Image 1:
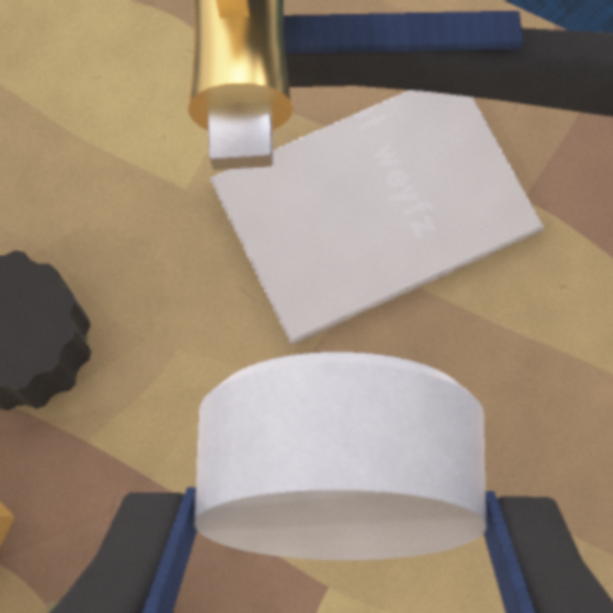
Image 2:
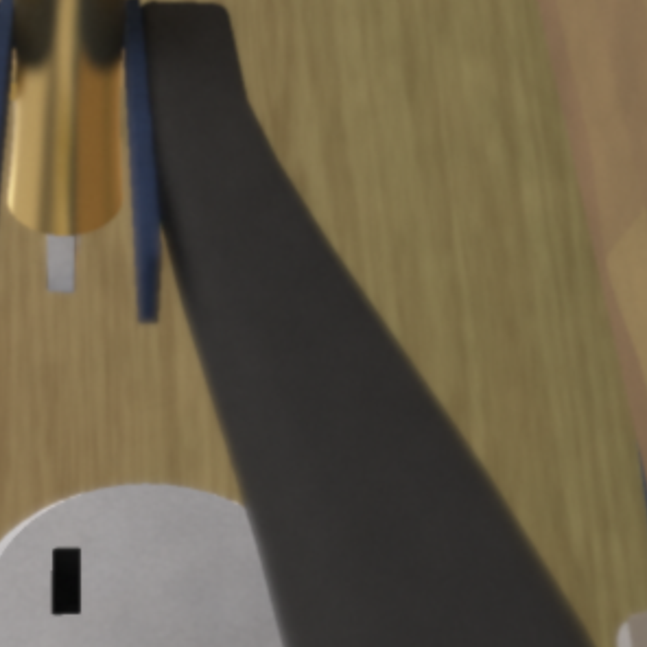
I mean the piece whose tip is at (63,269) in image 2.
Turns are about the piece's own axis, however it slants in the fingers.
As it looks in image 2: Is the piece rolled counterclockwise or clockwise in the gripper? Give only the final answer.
clockwise
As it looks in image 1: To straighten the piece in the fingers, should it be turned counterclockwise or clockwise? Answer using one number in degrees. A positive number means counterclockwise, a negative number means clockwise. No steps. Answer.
-3.3
